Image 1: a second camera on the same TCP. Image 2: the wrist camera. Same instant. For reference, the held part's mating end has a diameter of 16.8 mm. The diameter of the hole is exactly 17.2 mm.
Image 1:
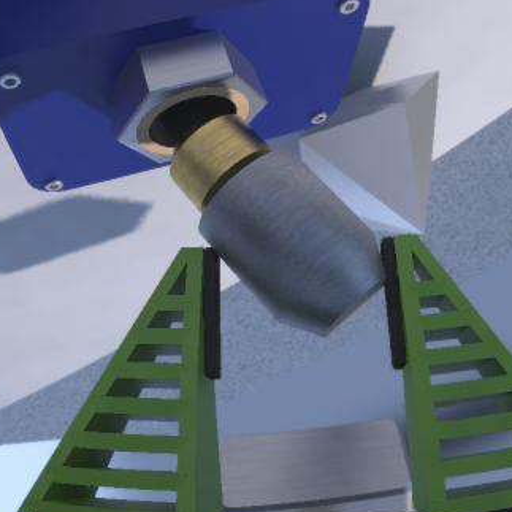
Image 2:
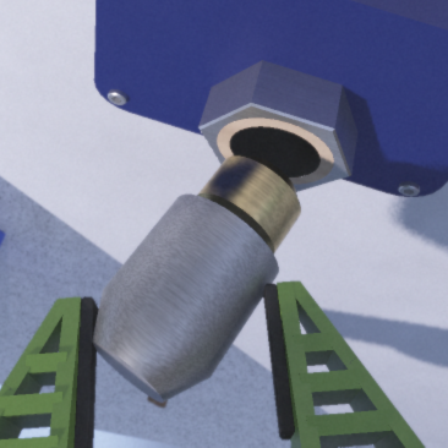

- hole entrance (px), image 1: [193, 122]
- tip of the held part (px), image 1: [199, 139]
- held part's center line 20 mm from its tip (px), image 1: [270, 219]
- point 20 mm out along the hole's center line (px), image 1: [226, 217]
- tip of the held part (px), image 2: [268, 179]
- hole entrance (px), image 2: [274, 153]
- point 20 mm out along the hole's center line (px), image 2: [250, 252]
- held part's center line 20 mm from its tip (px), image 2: [205, 264]
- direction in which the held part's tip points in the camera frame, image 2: [0.57, -0.65, 0.50]
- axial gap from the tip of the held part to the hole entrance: 4.7 mm
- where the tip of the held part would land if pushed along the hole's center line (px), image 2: [273, 157]
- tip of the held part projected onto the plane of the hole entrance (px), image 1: [192, 118]
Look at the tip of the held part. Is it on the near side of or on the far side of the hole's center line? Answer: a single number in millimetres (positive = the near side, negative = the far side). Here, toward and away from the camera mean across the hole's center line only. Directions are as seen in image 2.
-1.6
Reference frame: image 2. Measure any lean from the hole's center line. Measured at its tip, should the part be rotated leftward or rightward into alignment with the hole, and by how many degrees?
Leftward, 20°
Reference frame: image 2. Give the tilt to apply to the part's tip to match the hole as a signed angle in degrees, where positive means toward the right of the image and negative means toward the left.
-20°
